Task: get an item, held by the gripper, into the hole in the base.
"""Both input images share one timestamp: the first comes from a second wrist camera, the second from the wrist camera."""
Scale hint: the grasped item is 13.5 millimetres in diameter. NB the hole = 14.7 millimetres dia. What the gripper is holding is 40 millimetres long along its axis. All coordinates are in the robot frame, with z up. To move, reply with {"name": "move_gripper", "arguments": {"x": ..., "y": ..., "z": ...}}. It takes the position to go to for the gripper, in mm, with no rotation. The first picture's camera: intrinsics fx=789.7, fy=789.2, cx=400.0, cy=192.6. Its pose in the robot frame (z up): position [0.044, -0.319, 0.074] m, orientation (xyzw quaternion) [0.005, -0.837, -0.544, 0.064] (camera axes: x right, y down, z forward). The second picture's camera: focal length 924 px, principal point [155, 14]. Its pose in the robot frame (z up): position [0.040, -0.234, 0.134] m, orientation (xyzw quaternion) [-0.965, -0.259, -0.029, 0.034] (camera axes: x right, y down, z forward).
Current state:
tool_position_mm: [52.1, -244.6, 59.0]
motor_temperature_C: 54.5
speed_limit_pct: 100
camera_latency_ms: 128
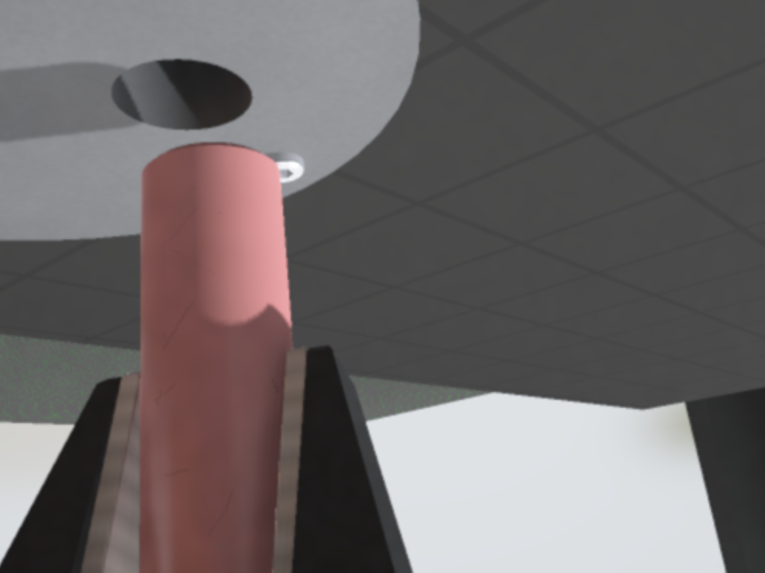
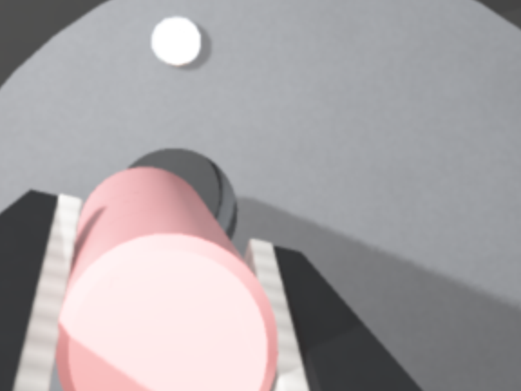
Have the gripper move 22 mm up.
{"name": "move_gripper", "arguments": {"x": 52.1, "y": -244.6, "z": 81.0}}
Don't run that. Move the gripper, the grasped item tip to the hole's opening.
{"name": "move_gripper", "arguments": {"x": 55.4, "y": -242.3, "z": 49.0}}
